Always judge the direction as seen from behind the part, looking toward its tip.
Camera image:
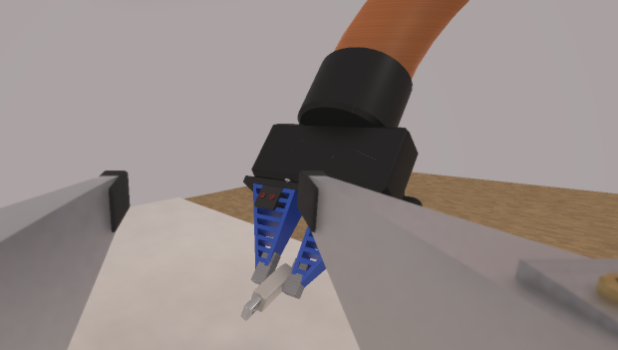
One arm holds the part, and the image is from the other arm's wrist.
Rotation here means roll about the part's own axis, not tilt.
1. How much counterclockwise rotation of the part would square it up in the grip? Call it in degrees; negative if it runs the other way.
-28
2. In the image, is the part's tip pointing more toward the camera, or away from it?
Toward
